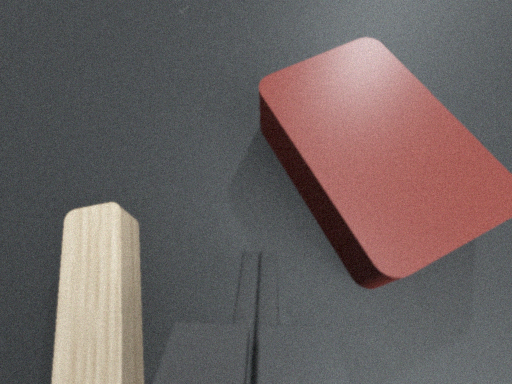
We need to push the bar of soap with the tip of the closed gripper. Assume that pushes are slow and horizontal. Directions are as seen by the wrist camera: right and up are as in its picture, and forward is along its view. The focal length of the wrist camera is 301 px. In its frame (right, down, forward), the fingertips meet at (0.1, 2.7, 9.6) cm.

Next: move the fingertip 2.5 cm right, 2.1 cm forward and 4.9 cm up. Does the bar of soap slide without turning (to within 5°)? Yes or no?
No
